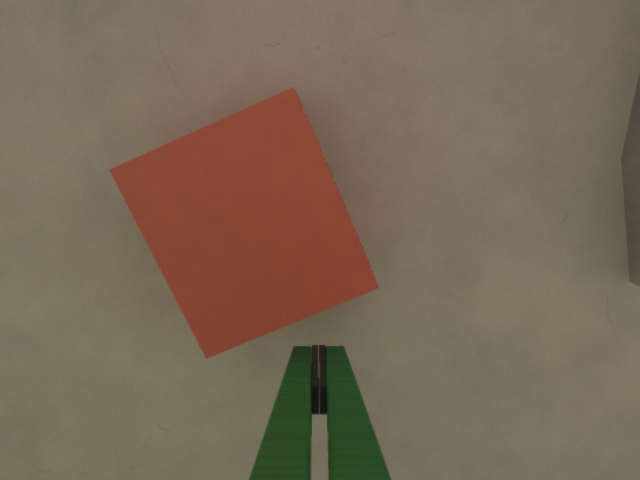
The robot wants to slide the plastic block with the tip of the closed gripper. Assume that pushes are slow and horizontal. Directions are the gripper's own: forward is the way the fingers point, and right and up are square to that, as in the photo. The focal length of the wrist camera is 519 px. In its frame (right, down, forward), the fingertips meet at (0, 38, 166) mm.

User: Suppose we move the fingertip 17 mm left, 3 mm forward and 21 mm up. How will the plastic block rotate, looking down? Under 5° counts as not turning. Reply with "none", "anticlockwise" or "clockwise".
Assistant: clockwise
